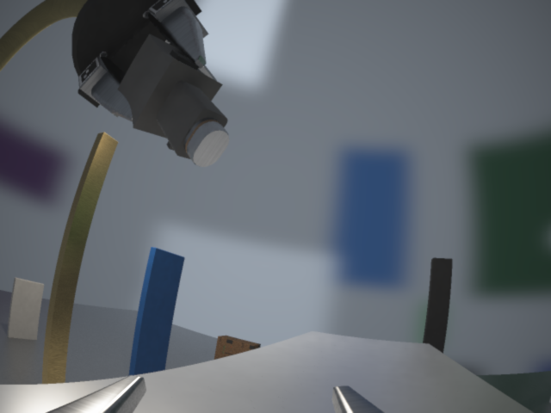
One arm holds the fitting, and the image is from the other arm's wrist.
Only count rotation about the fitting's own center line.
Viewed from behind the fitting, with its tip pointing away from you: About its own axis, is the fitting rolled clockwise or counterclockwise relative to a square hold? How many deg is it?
Clockwise, 19 deg
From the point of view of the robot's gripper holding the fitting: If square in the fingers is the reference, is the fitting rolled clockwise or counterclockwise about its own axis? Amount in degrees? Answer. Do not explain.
Clockwise, 19 deg
